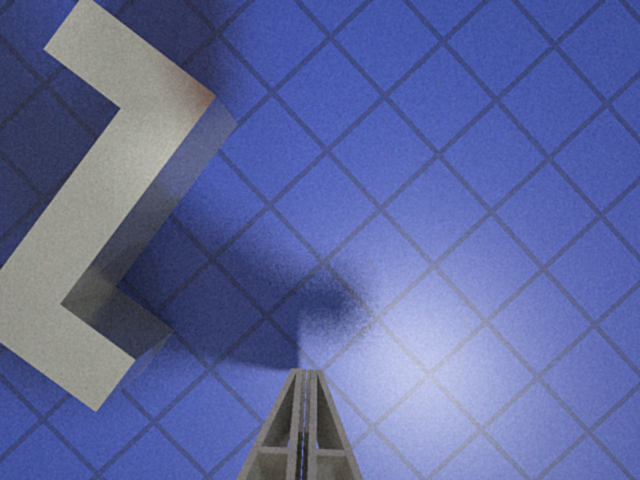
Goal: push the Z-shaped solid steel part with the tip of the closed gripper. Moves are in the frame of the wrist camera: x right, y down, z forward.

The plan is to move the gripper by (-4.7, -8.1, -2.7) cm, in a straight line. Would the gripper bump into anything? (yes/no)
no

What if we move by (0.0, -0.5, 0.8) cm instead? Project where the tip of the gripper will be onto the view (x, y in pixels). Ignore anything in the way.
(306, 367)

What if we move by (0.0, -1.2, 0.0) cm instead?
(304, 352)
